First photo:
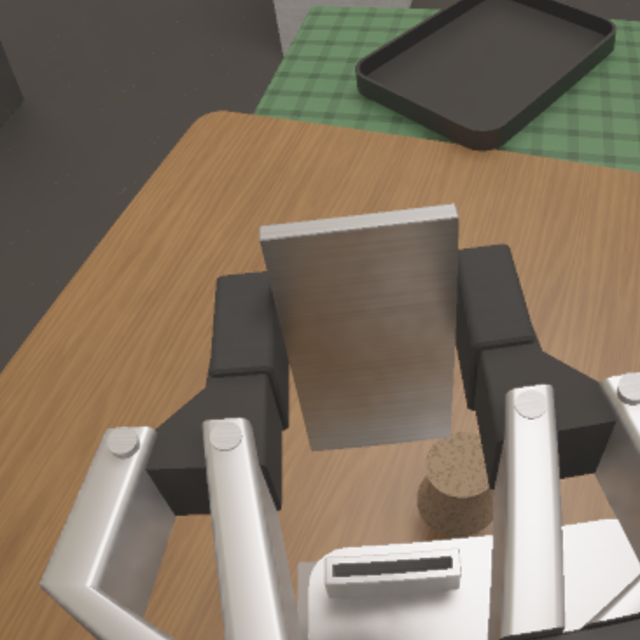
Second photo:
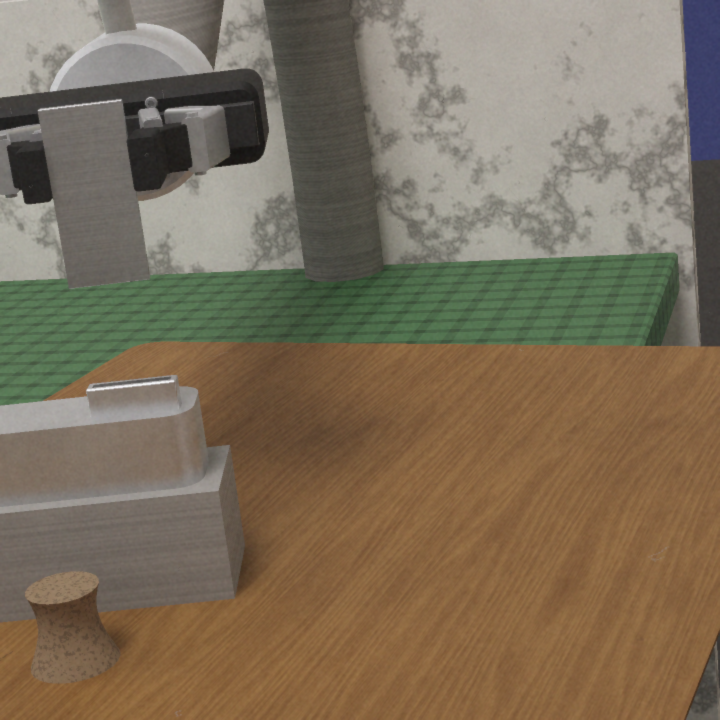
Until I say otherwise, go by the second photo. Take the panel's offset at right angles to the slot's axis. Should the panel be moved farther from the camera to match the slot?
Yes
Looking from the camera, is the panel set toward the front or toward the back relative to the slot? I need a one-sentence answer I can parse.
It is set toward the front.
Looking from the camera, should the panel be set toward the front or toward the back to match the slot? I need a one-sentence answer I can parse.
It should be set toward the back.
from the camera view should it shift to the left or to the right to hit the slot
to the right
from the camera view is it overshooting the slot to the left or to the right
to the left
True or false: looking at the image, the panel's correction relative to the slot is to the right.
True
